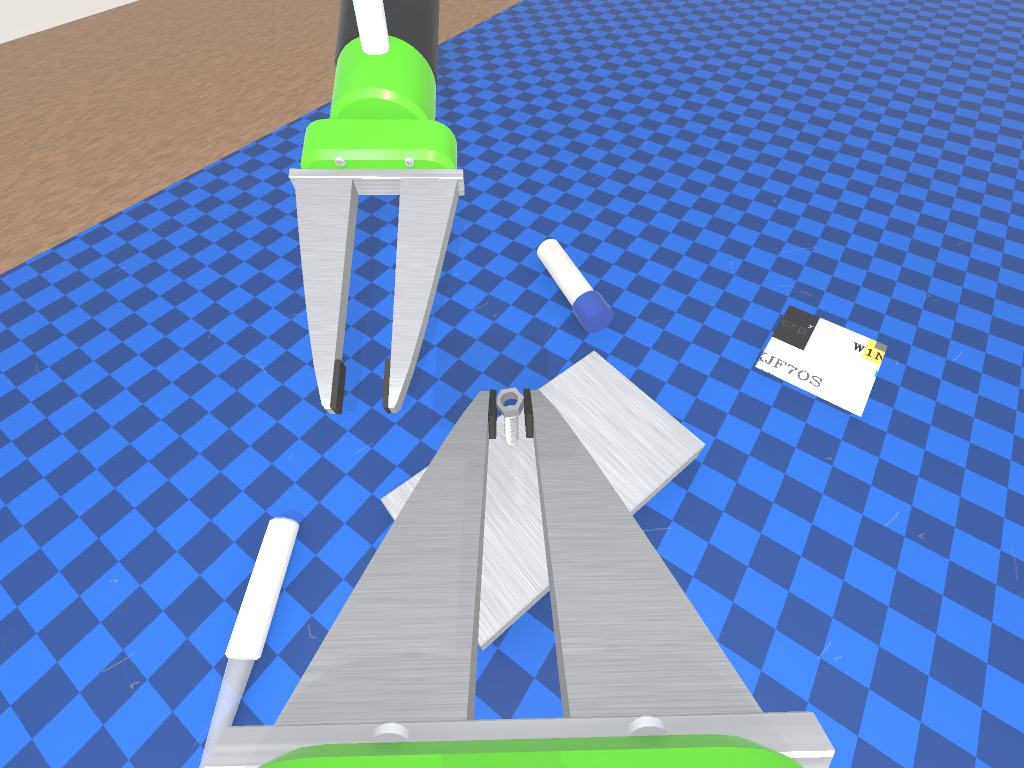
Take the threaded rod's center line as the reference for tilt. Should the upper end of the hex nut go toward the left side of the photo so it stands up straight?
No
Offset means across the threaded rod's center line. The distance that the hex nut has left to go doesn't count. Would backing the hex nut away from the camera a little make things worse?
No
